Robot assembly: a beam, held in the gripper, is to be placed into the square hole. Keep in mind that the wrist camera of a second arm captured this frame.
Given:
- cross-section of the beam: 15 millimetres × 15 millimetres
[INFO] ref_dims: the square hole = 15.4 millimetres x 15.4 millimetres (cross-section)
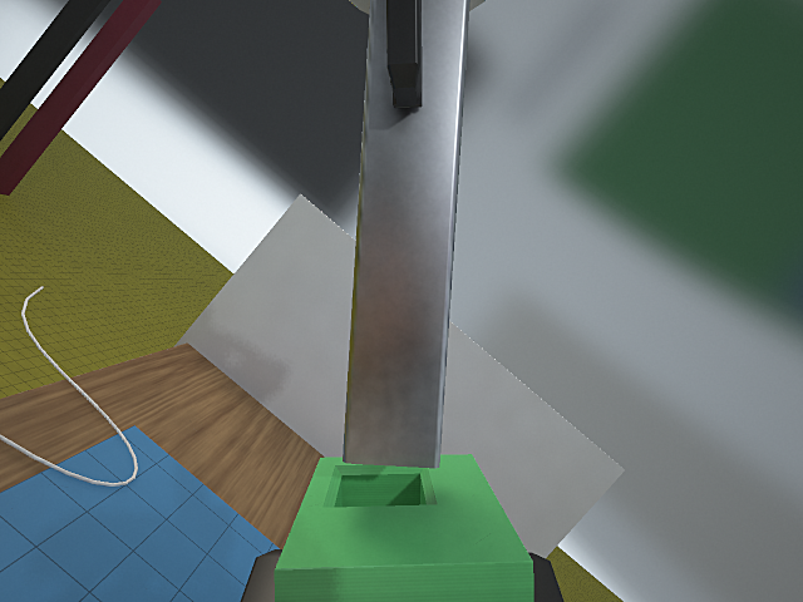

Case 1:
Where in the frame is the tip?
(391, 448)

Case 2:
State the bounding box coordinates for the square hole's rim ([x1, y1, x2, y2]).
[332, 466, 427, 503]

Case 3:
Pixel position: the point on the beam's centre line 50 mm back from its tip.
(410, 149)

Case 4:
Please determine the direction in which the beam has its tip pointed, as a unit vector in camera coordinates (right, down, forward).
[-0.06, 1.00, 0.02]

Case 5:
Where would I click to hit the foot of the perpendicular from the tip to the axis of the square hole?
(380, 438)

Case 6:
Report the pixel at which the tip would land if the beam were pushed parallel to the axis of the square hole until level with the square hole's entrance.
(391, 495)

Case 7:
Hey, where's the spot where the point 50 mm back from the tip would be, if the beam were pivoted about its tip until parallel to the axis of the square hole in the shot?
(388, 150)

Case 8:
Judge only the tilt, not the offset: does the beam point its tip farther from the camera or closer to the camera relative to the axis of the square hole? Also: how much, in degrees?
Farther, 1 deg

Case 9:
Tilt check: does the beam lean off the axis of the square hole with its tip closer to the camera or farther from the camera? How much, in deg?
Farther, 1 deg

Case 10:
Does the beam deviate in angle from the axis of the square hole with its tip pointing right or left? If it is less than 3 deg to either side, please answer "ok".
Left

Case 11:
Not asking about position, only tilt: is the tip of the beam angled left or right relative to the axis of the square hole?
Left

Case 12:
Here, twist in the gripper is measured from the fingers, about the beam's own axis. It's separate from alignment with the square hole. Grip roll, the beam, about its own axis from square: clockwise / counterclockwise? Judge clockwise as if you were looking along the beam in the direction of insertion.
Counterclockwise

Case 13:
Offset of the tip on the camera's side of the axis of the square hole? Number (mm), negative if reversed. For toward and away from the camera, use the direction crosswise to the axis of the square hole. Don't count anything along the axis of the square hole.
5.5

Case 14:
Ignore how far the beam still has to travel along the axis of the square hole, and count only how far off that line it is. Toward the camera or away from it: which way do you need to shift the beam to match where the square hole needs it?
Away
